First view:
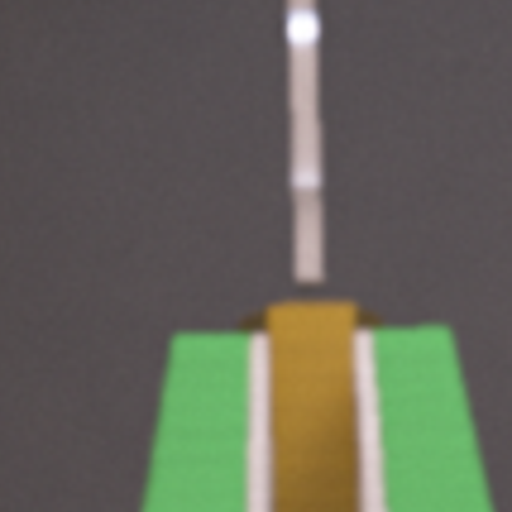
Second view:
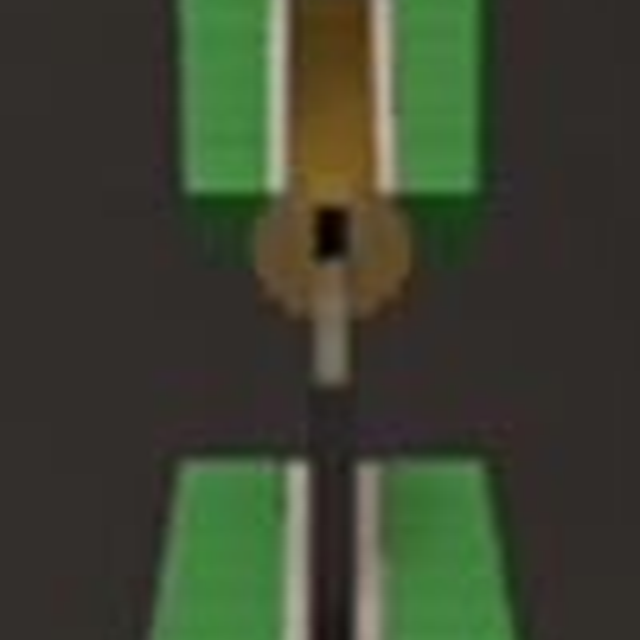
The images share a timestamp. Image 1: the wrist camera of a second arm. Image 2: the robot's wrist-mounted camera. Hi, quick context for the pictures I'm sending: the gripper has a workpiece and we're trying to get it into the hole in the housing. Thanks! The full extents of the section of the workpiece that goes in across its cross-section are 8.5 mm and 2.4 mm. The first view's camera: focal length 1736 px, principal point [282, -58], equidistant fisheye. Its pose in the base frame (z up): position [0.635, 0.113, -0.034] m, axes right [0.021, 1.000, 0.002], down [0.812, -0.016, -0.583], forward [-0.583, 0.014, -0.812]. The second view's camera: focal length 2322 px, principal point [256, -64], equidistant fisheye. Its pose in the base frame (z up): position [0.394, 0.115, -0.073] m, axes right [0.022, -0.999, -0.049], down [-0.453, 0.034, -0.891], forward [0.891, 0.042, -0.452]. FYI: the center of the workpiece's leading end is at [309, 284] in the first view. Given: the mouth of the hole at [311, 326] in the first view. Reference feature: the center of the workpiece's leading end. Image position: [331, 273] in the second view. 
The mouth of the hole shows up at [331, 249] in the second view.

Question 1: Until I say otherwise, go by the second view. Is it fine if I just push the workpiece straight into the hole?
Yes. It's lined up and straight, so guide it straight in.
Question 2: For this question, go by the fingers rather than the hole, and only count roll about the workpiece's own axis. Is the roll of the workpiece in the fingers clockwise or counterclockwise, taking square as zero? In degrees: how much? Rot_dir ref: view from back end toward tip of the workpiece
0°
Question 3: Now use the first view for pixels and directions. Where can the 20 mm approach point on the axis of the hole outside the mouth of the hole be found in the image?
[305, 142]
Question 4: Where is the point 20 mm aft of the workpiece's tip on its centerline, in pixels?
[304, 102]
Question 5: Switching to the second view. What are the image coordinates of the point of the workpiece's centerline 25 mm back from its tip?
[331, 427]
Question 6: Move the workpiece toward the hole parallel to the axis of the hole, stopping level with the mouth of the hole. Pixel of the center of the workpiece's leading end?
[331, 249]
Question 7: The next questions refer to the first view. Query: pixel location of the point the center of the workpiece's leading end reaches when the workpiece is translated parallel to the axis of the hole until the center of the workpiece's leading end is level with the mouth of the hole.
[311, 326]
